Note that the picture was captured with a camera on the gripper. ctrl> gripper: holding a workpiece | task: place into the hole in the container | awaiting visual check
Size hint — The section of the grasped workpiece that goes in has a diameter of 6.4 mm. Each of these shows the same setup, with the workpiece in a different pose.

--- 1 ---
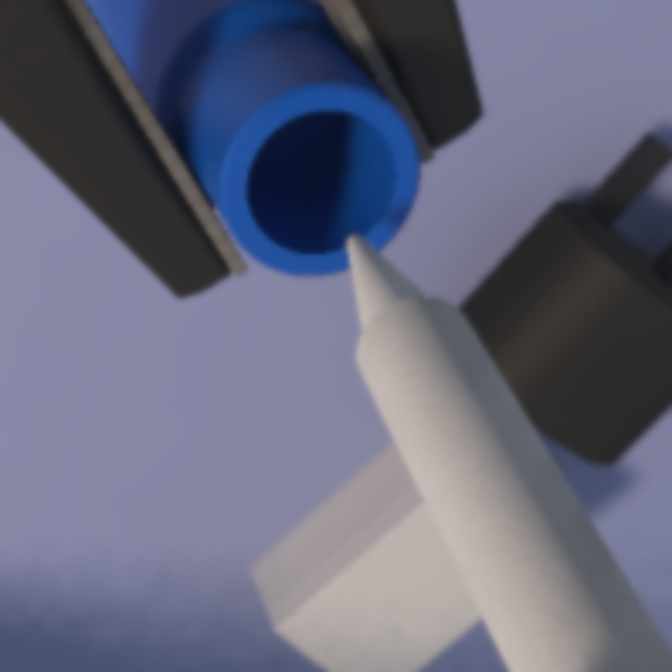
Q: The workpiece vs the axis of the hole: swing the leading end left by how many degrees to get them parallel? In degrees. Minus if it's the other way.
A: 0.0

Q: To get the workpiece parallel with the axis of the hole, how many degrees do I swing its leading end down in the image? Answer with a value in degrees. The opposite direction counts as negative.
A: 5.1
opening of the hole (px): [321, 183]
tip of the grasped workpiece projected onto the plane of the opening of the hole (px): [341, 222]
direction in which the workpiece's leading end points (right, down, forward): [-0.02, -0.52, 0.85]

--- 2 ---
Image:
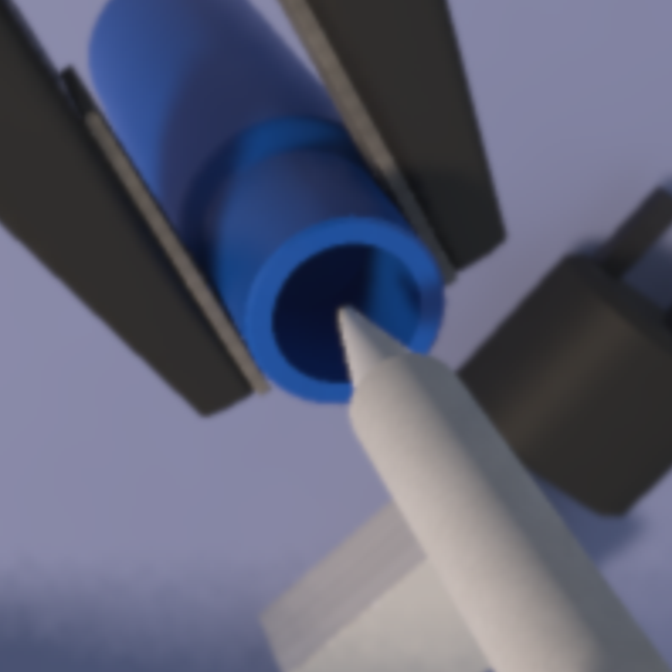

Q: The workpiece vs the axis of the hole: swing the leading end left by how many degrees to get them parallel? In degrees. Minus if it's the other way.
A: 0.0

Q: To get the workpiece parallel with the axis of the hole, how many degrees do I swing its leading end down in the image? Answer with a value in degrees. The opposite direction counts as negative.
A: 0.0
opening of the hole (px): [346, 314]
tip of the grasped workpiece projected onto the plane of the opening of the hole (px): [346, 314]
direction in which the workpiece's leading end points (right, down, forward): [-0.02, -0.44, 0.90]

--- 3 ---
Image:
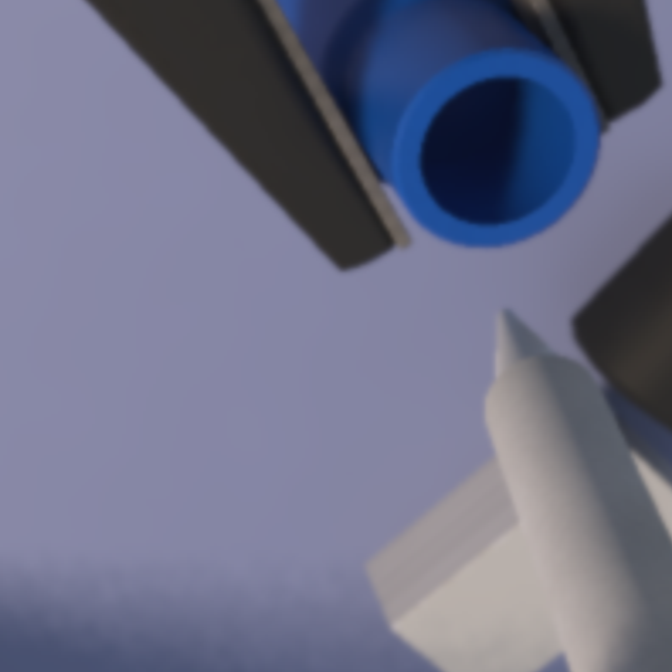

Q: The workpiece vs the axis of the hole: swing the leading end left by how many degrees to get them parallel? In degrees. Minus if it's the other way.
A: 6.2

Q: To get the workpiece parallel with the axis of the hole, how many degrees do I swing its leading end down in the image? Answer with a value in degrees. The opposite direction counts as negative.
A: 0.1
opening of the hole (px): [497, 152]
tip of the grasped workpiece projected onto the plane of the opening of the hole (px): [498, 306]
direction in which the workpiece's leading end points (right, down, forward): [0.13, -0.44, 0.89]

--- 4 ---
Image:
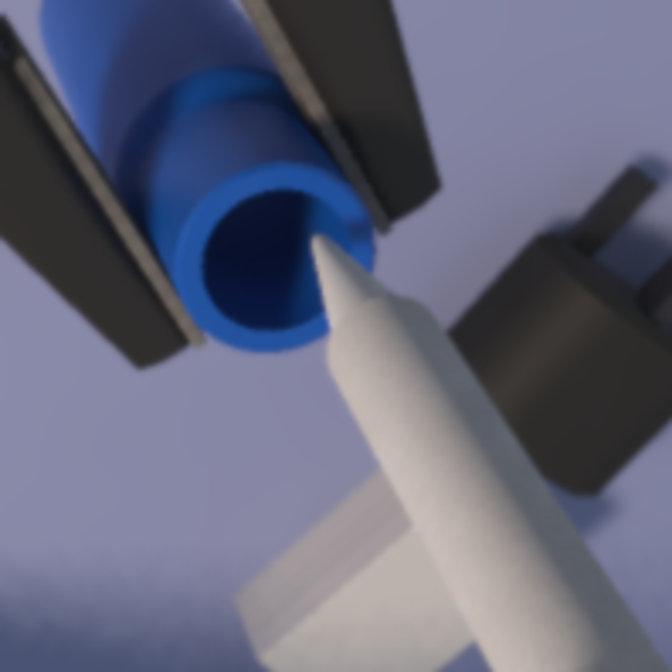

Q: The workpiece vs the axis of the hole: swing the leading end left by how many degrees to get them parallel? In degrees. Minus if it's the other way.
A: -2.0

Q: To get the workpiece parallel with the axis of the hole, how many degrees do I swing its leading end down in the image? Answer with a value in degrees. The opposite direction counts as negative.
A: 5.1
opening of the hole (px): [276, 261]
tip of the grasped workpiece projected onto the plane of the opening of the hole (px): [314, 234]
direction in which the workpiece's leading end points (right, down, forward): [-0.06, -0.52, 0.85]
